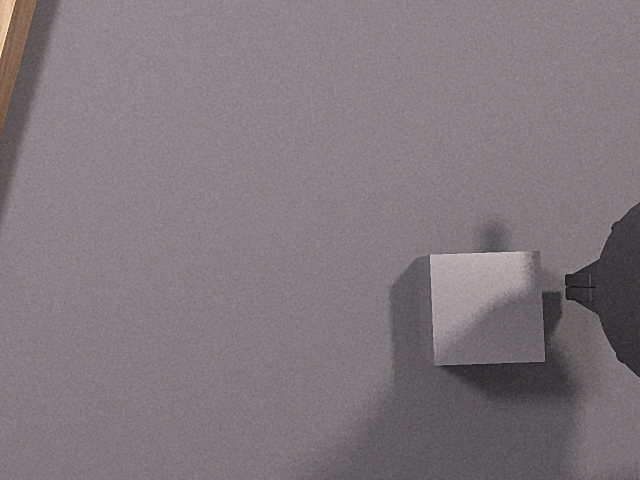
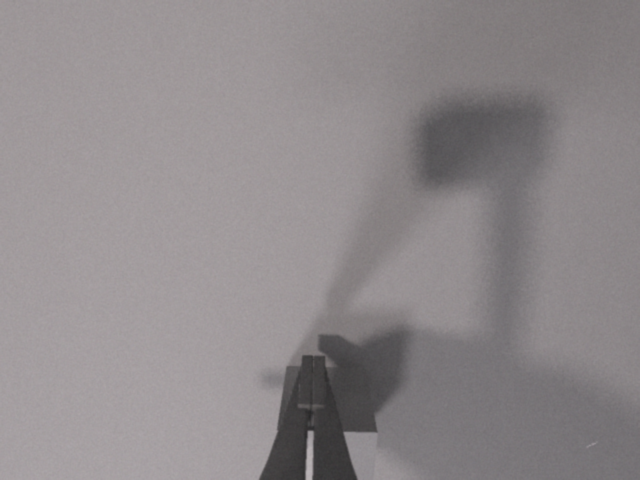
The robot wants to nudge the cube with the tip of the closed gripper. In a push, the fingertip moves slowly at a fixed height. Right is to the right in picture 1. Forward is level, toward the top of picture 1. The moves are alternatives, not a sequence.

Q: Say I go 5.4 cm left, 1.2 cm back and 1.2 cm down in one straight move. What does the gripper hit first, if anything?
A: The cube

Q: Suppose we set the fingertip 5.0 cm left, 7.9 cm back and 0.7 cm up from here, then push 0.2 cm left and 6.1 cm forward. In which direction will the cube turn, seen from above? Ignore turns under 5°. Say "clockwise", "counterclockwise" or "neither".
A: clockwise
